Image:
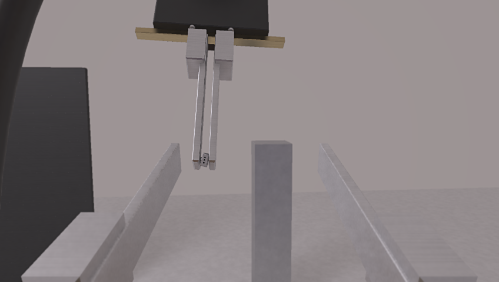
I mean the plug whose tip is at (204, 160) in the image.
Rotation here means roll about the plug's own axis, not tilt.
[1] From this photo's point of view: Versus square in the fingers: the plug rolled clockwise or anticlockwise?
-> Clockwise

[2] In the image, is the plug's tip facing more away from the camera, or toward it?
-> Toward

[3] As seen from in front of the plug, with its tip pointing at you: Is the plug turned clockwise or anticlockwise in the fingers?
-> Clockwise

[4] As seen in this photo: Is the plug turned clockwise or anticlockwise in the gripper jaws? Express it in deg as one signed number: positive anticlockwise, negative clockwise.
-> -11
